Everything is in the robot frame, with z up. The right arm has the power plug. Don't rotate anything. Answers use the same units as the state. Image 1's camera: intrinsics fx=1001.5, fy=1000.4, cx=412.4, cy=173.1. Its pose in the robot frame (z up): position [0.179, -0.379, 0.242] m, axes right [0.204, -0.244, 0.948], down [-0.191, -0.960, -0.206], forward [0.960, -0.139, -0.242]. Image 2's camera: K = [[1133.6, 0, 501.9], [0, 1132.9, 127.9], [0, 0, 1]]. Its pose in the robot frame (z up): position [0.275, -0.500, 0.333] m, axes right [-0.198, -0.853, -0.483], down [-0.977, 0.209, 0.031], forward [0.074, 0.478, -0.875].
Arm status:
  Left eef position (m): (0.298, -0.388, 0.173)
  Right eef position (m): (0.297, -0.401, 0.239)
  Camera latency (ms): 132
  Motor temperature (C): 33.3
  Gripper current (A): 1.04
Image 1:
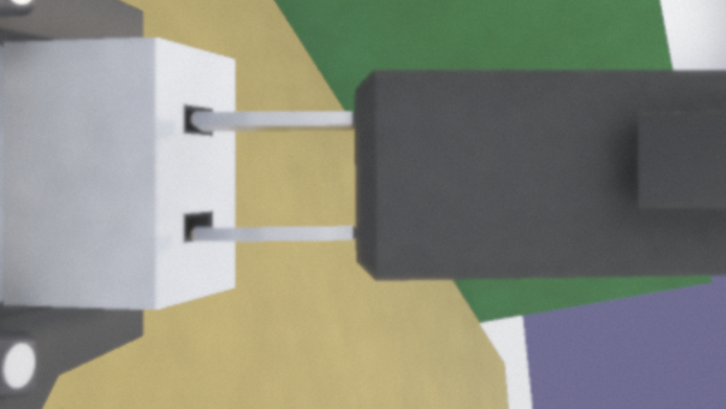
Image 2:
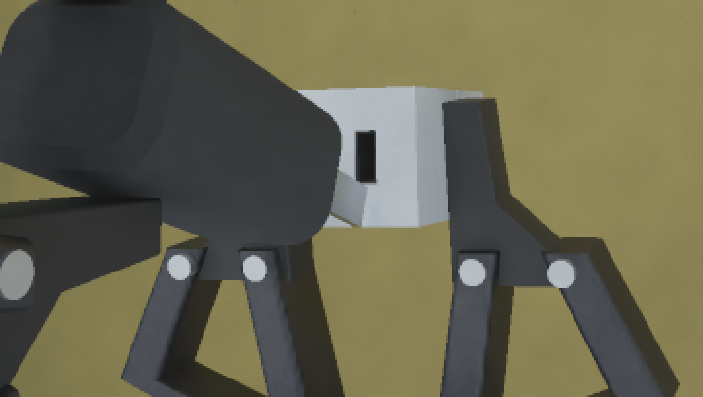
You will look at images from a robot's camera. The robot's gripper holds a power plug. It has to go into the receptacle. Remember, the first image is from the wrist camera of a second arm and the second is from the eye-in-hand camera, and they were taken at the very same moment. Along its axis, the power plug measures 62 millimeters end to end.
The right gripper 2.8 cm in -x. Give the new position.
(0.269, -0.401, 0.239)

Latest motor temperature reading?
33.3 C

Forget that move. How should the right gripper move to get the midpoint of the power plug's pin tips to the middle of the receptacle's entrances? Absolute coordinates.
(0.304, -0.401, 0.236)
